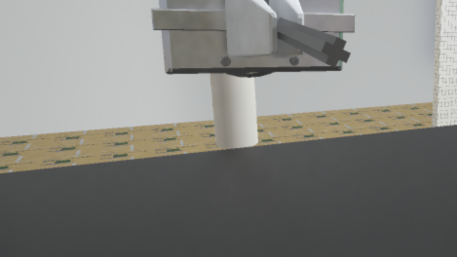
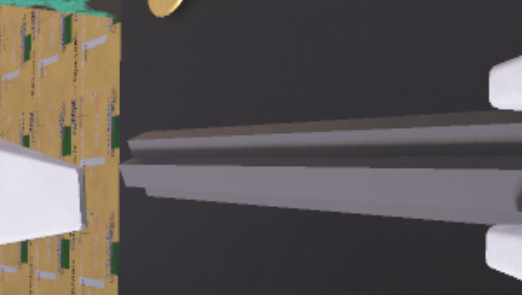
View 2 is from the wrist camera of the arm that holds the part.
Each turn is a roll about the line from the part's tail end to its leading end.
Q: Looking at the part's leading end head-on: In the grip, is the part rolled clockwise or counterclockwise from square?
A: clockwise
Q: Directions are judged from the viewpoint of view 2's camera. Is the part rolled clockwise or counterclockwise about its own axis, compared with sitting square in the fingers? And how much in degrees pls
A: 23.4° counterclockwise
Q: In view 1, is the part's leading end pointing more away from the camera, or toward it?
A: toward
